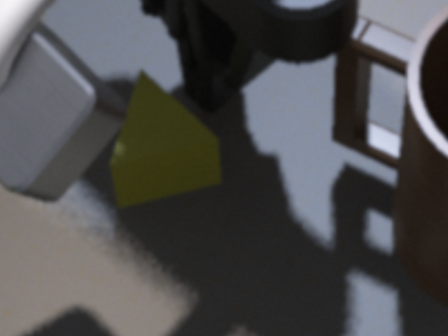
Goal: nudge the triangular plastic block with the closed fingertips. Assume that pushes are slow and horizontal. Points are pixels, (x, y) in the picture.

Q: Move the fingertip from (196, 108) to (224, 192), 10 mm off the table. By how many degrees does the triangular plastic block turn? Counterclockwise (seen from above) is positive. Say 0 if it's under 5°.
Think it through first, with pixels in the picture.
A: In the picture, it goes mostly down.
The center of mass is at (159, 146). Projected to the push's height, it's at (160, 155).
The push's line passes right of the center of mass.
Pushing down, right of the center of mass, turns it clockwise.
Answer: -20
